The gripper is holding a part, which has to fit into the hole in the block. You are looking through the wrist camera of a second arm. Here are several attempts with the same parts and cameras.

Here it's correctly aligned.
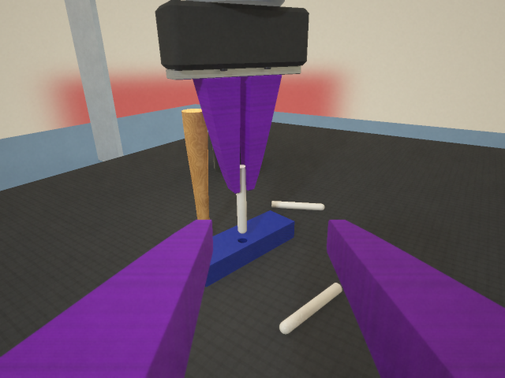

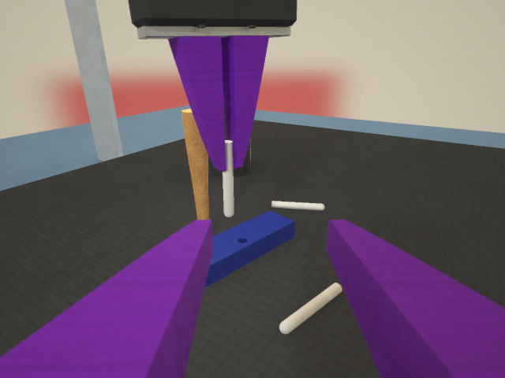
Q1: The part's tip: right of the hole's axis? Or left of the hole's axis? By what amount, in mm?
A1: left, 10.9 mm

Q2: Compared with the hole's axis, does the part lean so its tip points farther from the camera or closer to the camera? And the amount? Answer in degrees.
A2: 0 deg

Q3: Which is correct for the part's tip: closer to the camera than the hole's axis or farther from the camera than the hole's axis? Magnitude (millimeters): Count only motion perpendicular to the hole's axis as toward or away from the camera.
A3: closer, 15.2 mm

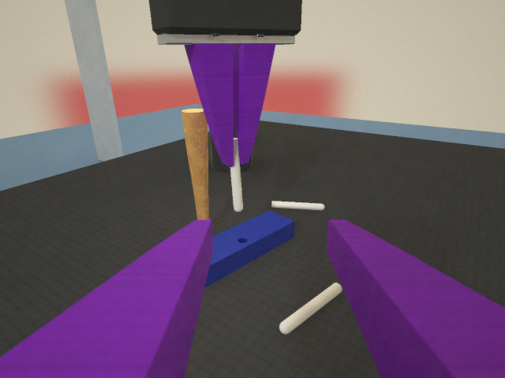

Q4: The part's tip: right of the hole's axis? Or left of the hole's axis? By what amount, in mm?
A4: left, 2.8 mm

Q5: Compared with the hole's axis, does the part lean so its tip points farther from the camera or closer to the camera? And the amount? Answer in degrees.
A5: closer, 8 deg

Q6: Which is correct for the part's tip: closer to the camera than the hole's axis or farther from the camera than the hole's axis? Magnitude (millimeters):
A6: closer, 0.5 mm

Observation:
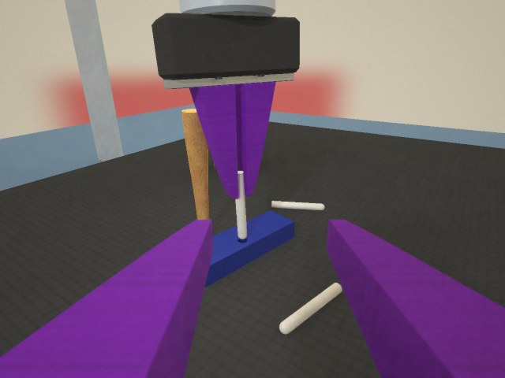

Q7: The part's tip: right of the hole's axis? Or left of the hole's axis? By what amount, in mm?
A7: 0.0 mm

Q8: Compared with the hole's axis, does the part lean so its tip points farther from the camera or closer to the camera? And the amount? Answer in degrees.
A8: closer, 2 deg

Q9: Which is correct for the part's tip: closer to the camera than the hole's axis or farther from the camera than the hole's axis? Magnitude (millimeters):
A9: closer, 0.1 mm

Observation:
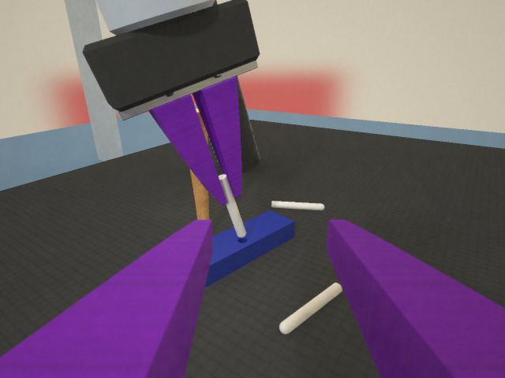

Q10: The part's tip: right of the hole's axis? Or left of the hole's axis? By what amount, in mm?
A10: 0.0 mm

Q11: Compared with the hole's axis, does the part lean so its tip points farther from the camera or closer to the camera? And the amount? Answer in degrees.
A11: farther, 8 deg

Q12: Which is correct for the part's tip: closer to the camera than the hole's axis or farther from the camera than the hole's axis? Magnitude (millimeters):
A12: closer, 1.5 mm

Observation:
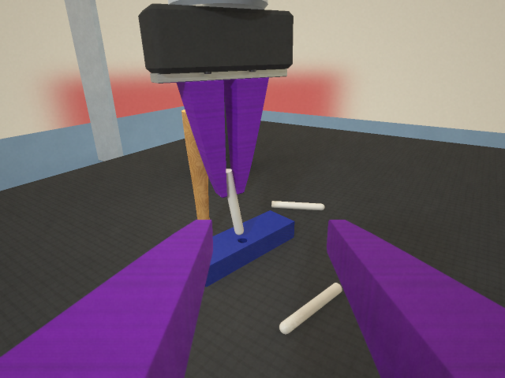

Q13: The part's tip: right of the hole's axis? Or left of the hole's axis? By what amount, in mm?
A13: left, 2.3 mm

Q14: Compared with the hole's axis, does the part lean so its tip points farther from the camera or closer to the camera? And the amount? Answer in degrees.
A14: farther, 4 deg

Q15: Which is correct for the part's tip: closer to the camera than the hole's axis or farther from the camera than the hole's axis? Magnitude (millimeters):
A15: farther, 0.7 mm

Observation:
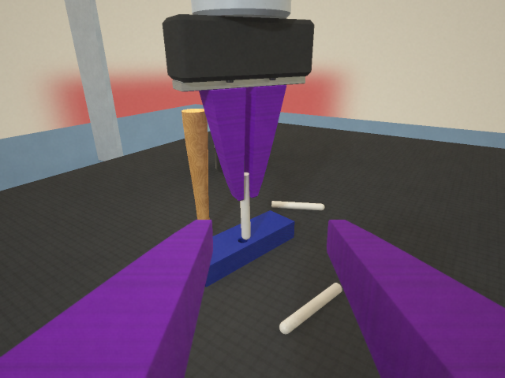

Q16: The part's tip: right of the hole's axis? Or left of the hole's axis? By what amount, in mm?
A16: right, 3.1 mm

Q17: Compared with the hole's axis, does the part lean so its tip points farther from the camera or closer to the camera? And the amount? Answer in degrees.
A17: 0 deg

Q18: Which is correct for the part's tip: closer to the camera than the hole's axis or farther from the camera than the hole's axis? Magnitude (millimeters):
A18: farther, 1.1 mm
